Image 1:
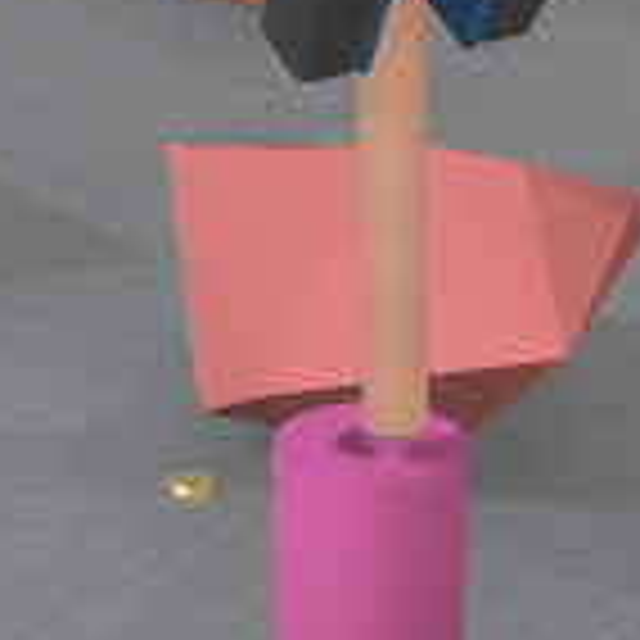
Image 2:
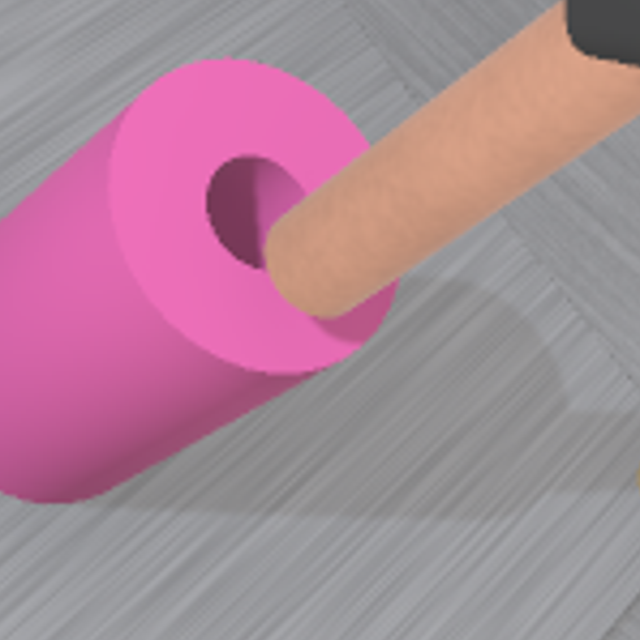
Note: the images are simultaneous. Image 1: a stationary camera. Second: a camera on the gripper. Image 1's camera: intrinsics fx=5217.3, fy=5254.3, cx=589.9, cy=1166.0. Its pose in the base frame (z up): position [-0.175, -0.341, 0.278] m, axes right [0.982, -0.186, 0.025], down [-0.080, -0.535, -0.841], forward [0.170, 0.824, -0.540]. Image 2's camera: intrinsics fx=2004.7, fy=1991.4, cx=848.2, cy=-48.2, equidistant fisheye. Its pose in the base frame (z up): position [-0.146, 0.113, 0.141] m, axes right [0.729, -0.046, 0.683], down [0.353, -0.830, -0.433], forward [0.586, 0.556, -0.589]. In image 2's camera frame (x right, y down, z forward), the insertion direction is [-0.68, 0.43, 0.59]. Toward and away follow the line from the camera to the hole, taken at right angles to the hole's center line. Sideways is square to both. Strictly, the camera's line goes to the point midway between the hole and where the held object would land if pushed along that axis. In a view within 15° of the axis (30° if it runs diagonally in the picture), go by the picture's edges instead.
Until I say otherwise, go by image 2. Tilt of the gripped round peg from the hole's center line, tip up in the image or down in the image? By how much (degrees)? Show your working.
Tip at [311, 266]
20 mm back along its center line: [493, 134]
If it were straight, that would be at [496, 146]
The difference has a component of 11.7 px up in the image
At about 18.79 px/mm, that's 11.7 / 18.79 = 0.6 mm
Its tail end leans asin(0.6 / 20) = 2° that way, so its tip points down in the image
So: Down, 2 degrees
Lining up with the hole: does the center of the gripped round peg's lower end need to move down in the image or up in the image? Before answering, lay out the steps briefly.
Tip at [311, 266], hole at [260, 212]
Gap along the axis ≈ 3.4 mm
Pushed straight in, it lands at [284, 284]
Its miss has a component of 72.7 px down in the image
Scale that way ≈ 16.17 px/mm
Offset = 72.7 / 16.17 = 4.5 mm
So: Up
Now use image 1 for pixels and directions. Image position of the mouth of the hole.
[369, 442]
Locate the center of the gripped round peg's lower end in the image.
[395, 428]
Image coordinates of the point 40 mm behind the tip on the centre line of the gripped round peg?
[390, 64]
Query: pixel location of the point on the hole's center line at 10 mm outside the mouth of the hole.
[369, 356]
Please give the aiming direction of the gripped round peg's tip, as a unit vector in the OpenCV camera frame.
[-0.01, 0.86, 0.52]
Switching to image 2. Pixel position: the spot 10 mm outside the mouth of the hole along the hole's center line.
[341, 154]
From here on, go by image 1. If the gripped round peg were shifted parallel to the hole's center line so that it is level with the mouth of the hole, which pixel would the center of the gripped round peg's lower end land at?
[395, 458]
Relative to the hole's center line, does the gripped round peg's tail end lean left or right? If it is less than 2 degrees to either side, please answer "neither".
neither
